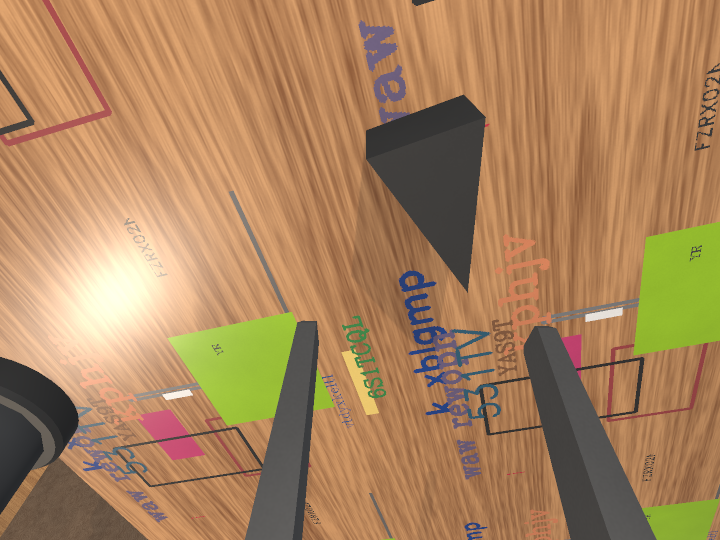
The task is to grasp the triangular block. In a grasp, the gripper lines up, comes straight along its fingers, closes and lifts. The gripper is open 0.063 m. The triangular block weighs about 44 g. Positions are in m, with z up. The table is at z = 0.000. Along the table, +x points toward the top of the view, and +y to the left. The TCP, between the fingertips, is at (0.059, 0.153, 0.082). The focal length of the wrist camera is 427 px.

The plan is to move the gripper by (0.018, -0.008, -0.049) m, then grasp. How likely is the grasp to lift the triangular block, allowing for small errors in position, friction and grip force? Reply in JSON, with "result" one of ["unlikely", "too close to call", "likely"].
{"result": "too close to call"}

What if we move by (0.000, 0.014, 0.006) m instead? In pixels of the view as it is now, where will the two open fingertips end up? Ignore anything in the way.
(266, 344) and (485, 348)

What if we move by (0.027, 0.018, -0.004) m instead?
(246, 245) and (477, 251)

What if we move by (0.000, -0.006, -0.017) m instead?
(341, 297) and (531, 302)

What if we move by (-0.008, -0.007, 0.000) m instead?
(343, 349) and (546, 354)

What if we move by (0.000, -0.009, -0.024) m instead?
(349, 286) and (531, 290)

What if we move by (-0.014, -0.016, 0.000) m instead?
(371, 364) and (571, 368)

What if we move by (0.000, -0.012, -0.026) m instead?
(358, 281) and (538, 285)

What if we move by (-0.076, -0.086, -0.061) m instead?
(504, 365) and (626, 368)
